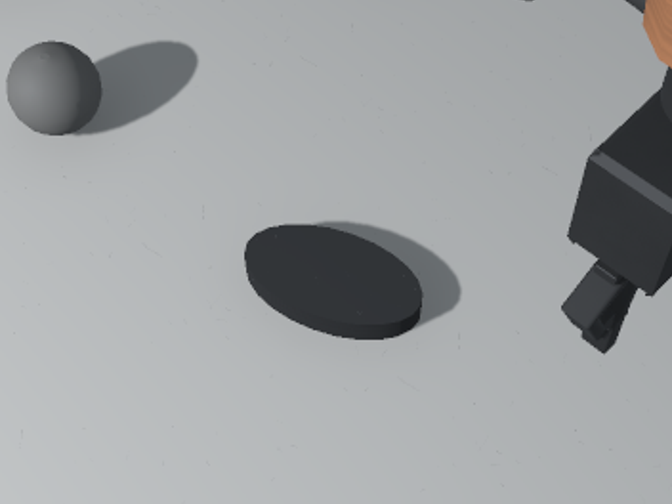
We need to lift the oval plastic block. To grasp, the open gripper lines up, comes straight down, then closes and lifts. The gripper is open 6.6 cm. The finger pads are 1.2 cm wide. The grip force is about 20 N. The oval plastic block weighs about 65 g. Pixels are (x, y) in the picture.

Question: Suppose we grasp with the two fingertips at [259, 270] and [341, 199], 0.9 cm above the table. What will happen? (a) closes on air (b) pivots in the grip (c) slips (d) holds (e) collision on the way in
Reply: e
